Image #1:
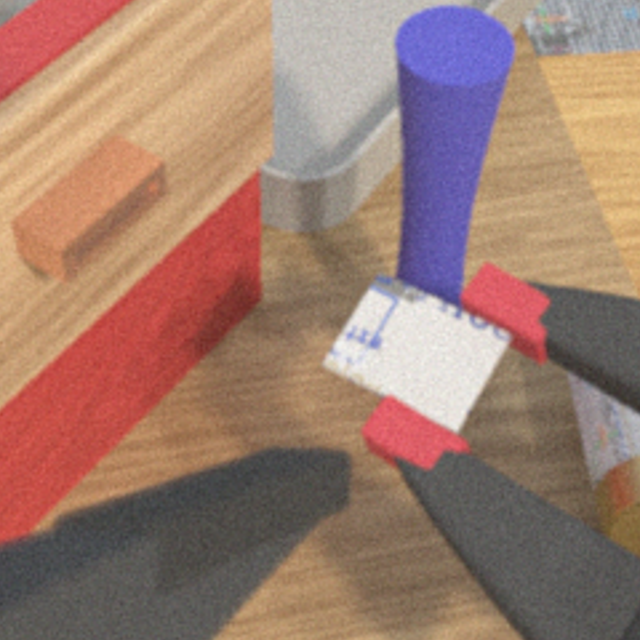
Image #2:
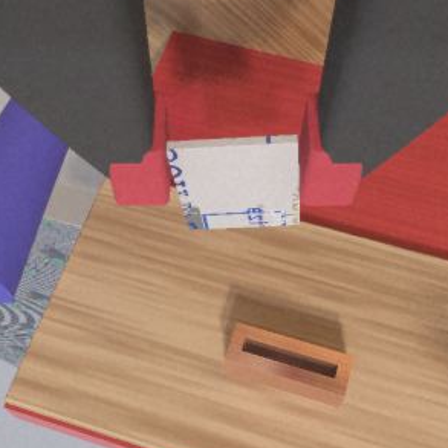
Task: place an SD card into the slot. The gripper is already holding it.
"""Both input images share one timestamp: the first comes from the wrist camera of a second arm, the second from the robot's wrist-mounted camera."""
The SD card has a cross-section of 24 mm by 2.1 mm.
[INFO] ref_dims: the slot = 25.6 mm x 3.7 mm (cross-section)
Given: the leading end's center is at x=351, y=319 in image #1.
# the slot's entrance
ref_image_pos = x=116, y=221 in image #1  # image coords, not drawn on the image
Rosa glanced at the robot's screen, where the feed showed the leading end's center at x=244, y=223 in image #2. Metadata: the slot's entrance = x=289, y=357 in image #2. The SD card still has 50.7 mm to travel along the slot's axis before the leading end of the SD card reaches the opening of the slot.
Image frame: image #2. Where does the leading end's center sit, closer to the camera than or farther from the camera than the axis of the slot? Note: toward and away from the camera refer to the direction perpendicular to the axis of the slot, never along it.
Farther
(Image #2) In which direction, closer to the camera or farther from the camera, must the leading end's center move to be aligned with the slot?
Closer
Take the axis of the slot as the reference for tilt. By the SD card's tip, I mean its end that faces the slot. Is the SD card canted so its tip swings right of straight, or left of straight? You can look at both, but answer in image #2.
Right
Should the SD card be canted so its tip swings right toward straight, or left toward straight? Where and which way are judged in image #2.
Left
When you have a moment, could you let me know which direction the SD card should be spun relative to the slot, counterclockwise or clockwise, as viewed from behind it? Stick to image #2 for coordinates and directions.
Clockwise
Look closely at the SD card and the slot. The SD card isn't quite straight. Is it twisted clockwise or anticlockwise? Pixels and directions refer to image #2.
anticlockwise
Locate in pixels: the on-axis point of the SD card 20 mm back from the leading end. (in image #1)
x=433, y=359
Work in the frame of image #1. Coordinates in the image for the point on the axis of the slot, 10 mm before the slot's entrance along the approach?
x=152, y=243
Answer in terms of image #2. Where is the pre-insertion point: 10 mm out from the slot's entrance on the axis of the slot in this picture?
x=291, y=346
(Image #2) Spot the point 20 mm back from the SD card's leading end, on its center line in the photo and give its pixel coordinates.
x=236, y=176
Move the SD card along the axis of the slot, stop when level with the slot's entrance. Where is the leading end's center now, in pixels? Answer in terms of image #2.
x=244, y=304
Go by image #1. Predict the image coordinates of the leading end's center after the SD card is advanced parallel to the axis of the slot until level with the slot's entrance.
x=167, y=212
